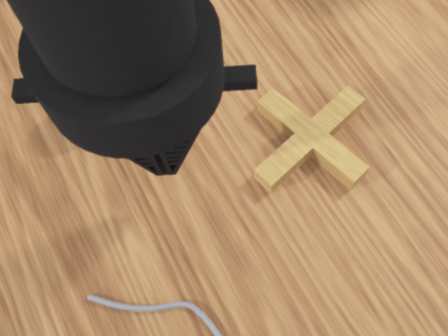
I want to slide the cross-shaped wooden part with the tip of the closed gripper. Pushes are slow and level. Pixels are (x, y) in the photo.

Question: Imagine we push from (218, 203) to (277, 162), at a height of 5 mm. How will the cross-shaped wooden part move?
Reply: It slides along with almost no turn.
